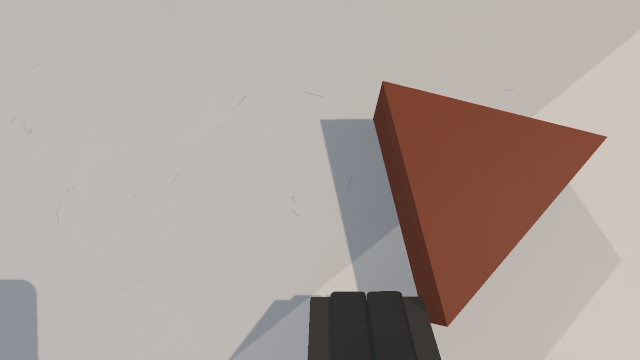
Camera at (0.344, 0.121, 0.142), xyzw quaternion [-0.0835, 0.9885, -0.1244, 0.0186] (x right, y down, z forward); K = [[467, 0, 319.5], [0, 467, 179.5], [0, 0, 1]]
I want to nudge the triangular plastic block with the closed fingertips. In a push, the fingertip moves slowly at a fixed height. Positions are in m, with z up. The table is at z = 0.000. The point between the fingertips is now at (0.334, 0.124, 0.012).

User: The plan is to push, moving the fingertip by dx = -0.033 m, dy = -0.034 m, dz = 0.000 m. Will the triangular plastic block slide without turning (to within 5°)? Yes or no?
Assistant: No

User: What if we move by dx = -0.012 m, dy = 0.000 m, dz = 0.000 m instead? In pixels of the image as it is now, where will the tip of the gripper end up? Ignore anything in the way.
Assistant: (411, 324)

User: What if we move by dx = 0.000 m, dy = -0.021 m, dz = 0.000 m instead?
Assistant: (376, 236)

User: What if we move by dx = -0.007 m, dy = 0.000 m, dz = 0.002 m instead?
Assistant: (392, 321)

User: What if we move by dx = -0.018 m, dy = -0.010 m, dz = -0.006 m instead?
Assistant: (430, 290)
